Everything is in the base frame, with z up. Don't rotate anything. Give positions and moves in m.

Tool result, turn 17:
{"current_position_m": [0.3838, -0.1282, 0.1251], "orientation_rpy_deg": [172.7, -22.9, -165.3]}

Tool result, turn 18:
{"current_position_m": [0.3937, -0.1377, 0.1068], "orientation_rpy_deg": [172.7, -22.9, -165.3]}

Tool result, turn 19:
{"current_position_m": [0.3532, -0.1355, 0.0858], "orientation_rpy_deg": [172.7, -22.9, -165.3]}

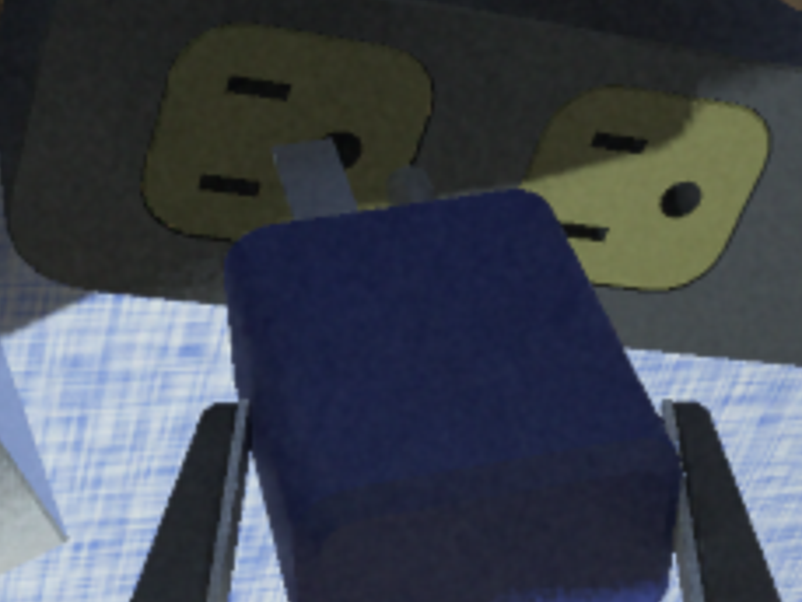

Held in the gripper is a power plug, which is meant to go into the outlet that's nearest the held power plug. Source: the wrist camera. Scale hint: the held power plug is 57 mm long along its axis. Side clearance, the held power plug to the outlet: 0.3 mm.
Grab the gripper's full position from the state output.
[0.3532, -0.1355, 0.0858]
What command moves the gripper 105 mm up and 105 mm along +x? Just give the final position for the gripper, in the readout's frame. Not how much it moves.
[0.4582, -0.1355, 0.1908]
